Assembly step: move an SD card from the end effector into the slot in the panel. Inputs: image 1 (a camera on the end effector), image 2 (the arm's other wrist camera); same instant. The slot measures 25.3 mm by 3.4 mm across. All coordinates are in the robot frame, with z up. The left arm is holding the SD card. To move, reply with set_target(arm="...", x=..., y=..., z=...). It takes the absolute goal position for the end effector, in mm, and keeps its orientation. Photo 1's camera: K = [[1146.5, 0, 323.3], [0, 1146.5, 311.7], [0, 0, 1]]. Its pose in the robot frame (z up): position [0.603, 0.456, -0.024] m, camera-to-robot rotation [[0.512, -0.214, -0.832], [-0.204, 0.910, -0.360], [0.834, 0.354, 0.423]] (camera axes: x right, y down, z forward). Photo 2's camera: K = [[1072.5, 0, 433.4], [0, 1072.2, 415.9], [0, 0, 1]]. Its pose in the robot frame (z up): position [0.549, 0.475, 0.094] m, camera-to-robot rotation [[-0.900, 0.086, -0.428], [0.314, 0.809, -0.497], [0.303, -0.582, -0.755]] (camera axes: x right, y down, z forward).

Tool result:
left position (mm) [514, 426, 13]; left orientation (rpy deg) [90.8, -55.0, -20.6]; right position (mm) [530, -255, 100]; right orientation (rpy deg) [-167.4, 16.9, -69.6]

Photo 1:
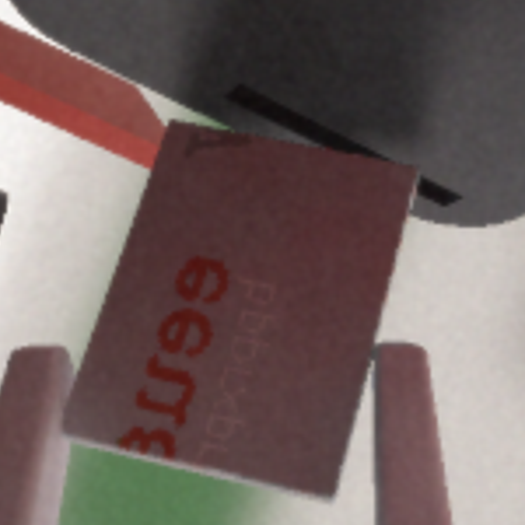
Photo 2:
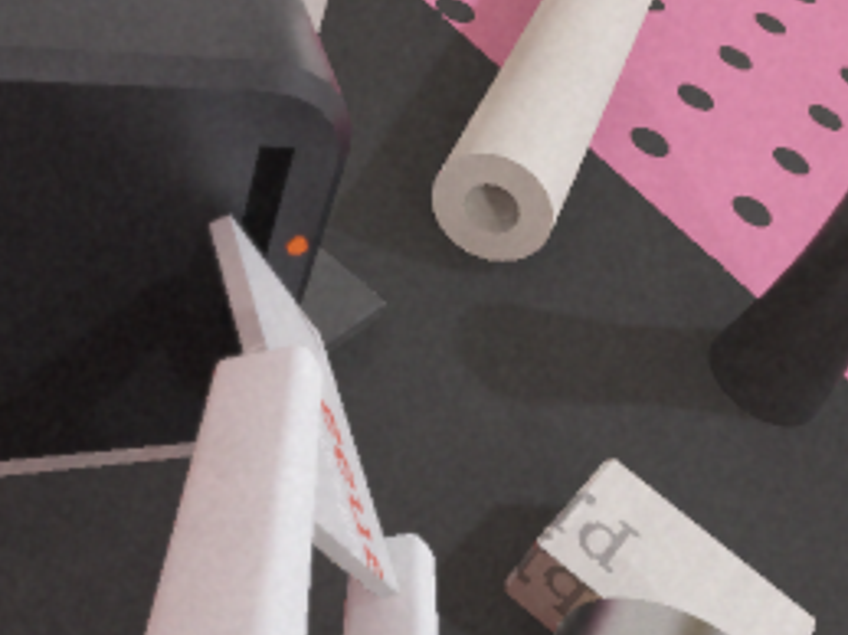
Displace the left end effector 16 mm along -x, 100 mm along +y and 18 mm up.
set_target(arm="left", x=498, y=526, z=31)
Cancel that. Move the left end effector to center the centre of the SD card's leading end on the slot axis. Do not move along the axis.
set_target(arm="left", x=516, y=426, z=17)
